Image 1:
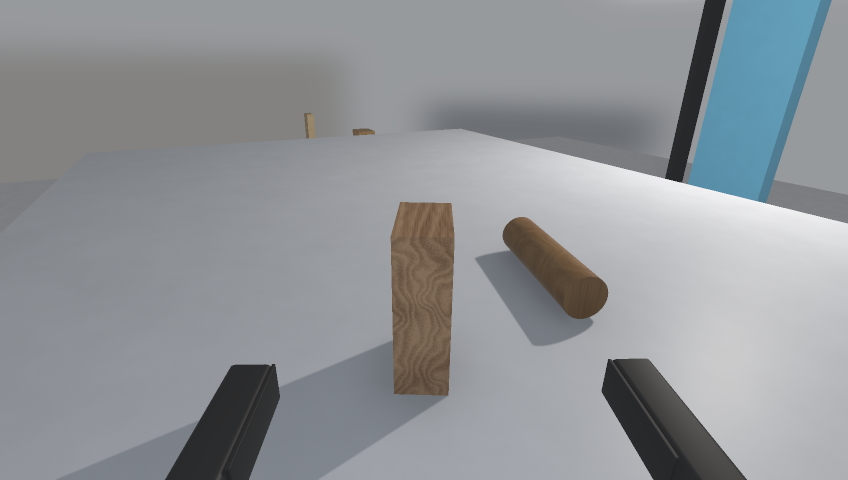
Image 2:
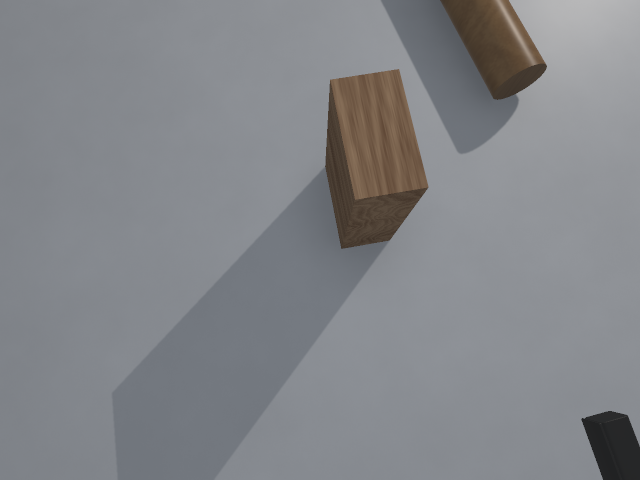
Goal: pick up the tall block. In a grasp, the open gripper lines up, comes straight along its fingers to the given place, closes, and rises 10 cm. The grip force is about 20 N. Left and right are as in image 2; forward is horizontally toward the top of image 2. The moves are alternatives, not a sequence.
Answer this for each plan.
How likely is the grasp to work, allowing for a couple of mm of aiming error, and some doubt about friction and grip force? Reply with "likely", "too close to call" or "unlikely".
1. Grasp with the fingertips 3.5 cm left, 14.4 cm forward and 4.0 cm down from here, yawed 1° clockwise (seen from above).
likely
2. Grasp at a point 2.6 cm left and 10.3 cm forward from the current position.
unlikely
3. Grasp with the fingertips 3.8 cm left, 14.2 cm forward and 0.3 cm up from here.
likely
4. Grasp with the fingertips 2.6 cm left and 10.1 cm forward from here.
unlikely
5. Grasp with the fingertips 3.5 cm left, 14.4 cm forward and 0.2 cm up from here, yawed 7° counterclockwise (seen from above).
likely
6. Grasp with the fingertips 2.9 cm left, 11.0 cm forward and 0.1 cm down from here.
too close to call
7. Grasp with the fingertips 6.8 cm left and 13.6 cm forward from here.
unlikely
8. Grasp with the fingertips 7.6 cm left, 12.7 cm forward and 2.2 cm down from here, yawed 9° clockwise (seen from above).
unlikely
